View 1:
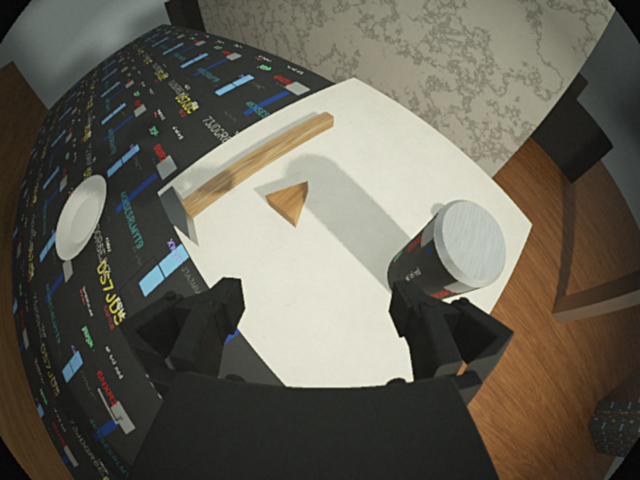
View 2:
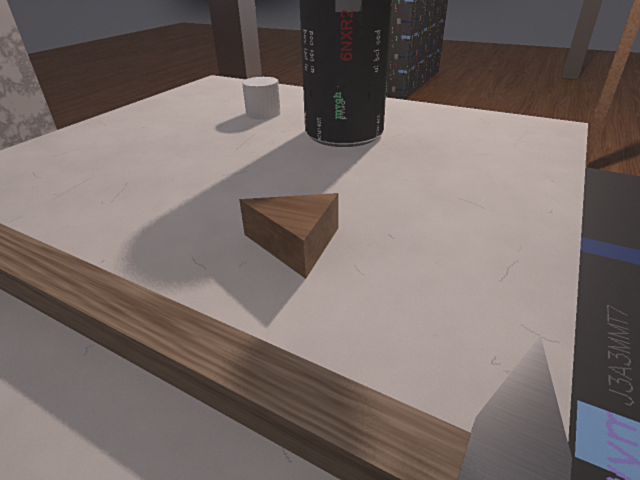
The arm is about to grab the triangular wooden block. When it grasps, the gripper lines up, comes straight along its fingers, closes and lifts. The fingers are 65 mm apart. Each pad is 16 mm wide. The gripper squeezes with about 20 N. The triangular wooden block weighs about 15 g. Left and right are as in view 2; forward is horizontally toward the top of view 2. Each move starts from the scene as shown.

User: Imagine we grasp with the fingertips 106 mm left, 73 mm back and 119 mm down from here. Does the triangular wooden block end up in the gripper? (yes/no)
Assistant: no

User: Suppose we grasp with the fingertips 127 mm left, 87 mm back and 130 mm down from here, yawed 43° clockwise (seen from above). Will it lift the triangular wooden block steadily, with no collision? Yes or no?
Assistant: No

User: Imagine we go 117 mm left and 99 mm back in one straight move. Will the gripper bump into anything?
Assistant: No
